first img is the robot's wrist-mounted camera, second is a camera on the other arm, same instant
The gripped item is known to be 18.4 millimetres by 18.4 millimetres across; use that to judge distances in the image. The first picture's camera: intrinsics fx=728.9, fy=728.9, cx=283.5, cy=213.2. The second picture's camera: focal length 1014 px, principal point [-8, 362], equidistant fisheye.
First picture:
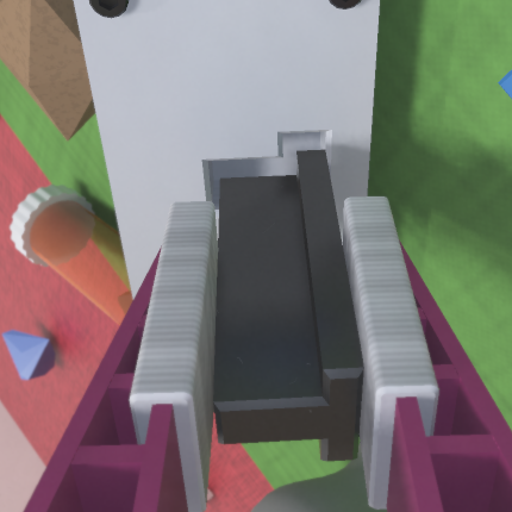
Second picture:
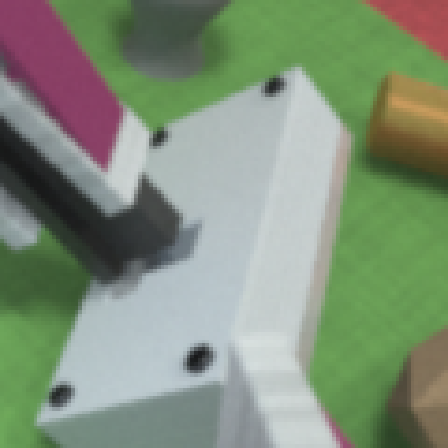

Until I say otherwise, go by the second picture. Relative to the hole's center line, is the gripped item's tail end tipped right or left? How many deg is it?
0°
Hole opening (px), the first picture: [267, 186]
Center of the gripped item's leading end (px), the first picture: [273, 192]
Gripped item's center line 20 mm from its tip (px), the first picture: [278, 266]
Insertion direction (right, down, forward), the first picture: [-0.05, -0.61, 0.79]
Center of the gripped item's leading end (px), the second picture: [148, 245]
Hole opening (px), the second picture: [156, 250]
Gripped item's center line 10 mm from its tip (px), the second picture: [118, 215]
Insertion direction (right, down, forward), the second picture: [0.68, 0.59, 0.44]
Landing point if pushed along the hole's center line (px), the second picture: [153, 251]
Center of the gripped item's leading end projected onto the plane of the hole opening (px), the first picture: [272, 186]
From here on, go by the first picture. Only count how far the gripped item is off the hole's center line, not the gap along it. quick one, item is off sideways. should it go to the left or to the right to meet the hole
to the left
